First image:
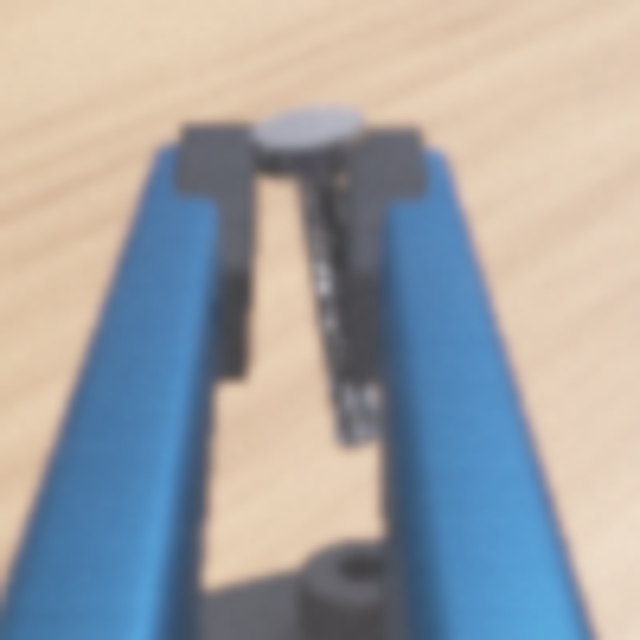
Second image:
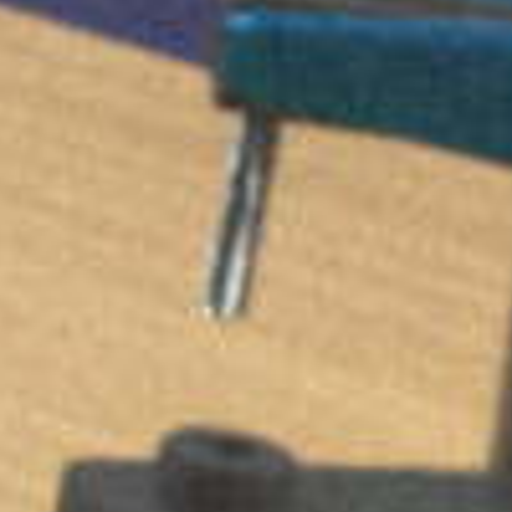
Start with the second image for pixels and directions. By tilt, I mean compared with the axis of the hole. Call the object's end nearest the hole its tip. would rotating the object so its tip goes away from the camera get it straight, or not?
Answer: no
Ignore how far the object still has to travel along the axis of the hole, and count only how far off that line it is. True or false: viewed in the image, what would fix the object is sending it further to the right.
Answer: True
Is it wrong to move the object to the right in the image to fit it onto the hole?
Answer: No
